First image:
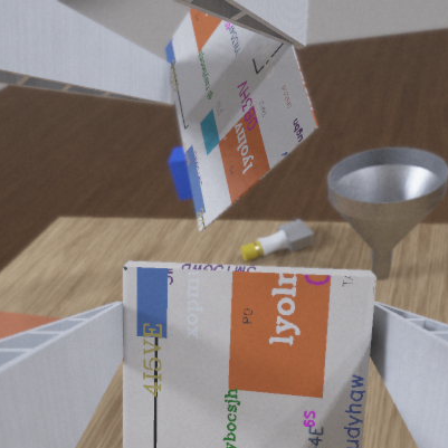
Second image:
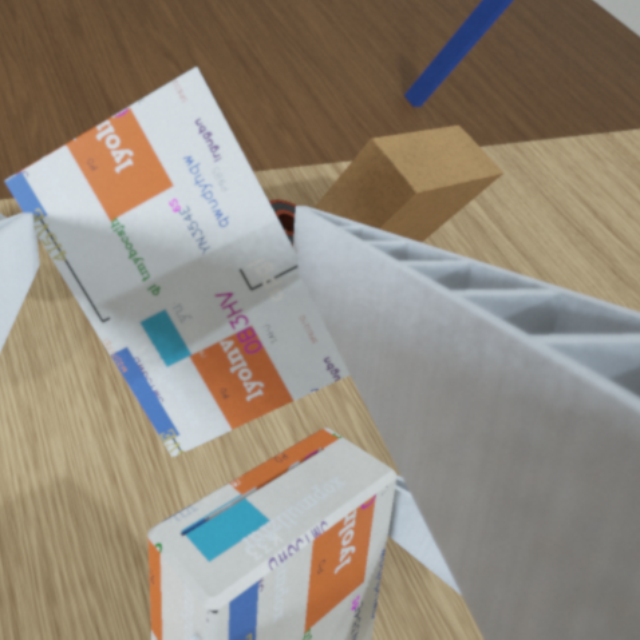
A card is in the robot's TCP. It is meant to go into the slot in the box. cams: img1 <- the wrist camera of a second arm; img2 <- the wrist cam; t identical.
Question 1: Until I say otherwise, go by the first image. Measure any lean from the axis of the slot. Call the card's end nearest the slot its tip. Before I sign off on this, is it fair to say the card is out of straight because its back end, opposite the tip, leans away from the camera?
Yes
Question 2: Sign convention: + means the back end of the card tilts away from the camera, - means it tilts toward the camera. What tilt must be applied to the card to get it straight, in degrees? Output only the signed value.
-26.2
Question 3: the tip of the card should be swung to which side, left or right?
left
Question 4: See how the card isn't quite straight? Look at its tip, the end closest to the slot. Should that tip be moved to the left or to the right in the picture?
Left
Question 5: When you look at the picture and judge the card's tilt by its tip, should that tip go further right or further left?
The tip should go further left.
